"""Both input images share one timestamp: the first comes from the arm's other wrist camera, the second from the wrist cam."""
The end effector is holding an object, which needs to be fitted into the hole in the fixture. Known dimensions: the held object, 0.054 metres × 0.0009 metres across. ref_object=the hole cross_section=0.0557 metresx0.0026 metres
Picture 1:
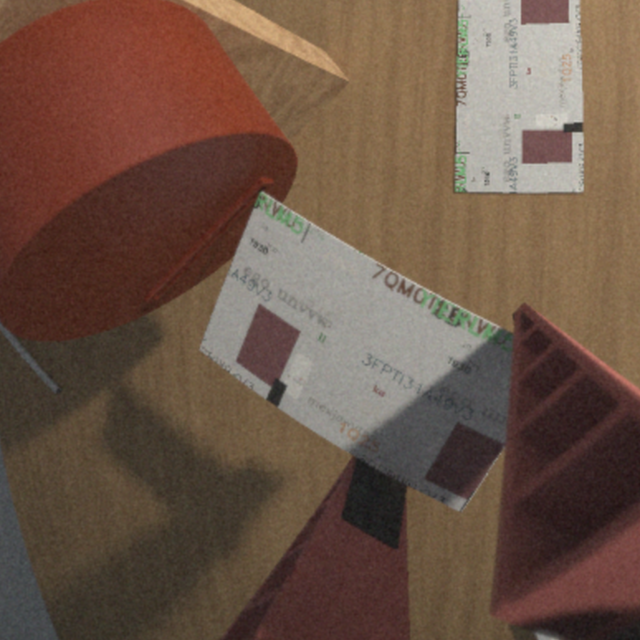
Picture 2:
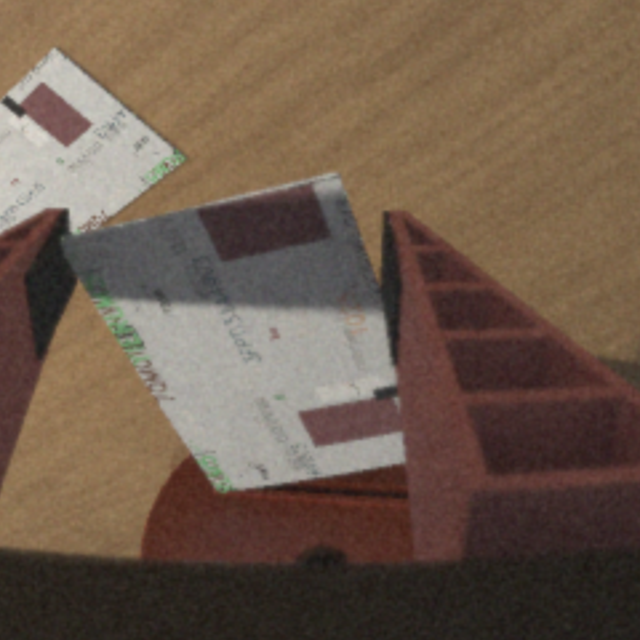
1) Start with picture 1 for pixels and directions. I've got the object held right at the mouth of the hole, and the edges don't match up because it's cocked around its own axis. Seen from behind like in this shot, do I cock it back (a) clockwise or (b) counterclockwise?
a
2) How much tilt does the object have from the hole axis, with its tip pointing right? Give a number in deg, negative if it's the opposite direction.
-17.9
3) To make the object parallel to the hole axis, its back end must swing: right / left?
left
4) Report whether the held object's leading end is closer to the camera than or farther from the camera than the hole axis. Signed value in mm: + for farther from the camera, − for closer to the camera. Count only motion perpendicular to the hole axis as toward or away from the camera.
-4.3
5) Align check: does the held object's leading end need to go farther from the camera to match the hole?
yes
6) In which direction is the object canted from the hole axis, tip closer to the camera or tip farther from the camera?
farther
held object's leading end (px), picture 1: (227, 275)
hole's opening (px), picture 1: (205, 247)
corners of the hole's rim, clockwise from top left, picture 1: (262, 187), (267, 187), (158, 298), (152, 299)
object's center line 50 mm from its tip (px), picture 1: (380, 375)
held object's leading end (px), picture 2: (325, 475)
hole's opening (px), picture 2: (333, 490)
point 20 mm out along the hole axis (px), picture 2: (342, 446)
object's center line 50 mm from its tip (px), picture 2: (256, 341)
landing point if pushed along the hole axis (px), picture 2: (321, 499)
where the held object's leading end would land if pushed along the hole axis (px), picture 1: (204, 241)
